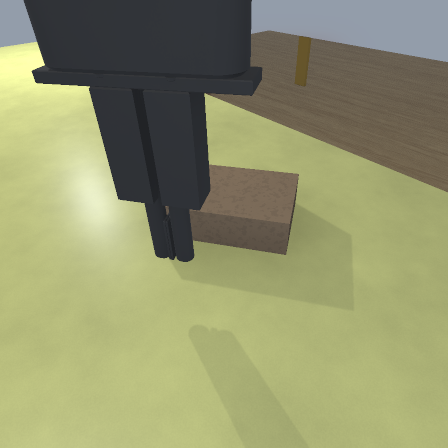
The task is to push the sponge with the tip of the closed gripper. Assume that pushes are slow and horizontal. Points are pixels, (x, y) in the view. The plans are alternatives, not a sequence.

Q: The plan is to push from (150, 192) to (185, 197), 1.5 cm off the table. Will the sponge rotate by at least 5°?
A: No.

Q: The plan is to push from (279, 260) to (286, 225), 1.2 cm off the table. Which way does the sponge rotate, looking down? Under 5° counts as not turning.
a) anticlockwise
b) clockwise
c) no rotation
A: a

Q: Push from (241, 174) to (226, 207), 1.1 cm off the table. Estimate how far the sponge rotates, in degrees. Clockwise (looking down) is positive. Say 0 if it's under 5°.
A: 0

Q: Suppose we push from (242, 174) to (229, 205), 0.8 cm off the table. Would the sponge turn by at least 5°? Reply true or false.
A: false

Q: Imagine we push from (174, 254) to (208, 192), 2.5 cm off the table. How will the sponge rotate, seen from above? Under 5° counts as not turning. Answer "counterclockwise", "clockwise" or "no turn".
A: clockwise

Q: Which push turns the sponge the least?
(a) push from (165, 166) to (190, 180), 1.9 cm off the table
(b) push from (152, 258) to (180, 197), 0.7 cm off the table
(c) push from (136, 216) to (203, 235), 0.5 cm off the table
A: (a)
